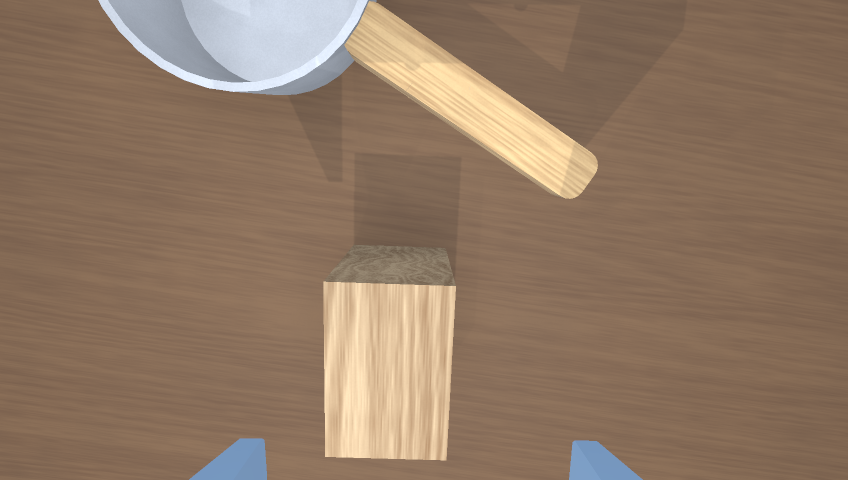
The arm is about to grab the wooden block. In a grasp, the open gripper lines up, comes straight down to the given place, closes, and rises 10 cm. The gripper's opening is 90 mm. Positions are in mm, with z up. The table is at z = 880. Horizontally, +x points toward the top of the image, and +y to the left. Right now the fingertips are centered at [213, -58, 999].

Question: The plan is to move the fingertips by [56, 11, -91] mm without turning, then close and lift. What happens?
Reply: The fingers miss it, and close on air.

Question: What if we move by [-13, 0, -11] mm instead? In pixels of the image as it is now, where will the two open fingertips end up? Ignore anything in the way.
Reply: [281, 469] and [555, 470]

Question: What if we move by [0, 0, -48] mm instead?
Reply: [310, 374] and [528, 376]

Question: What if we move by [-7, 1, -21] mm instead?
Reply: [286, 433] and [544, 434]

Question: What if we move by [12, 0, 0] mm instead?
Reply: [261, 421] and [572, 423]

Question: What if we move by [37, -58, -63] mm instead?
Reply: [449, 276] and [656, 278]
